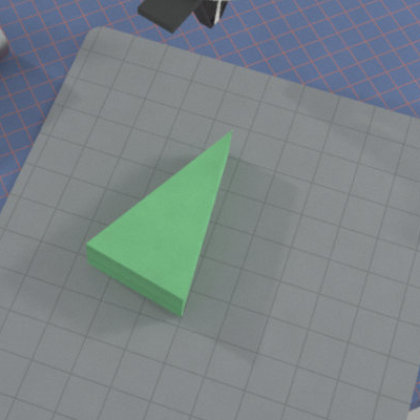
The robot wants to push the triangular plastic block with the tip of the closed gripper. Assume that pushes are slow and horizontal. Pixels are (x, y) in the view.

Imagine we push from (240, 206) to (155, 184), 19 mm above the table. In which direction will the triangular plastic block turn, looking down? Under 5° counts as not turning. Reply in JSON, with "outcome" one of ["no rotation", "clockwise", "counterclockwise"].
{"outcome": "counterclockwise"}
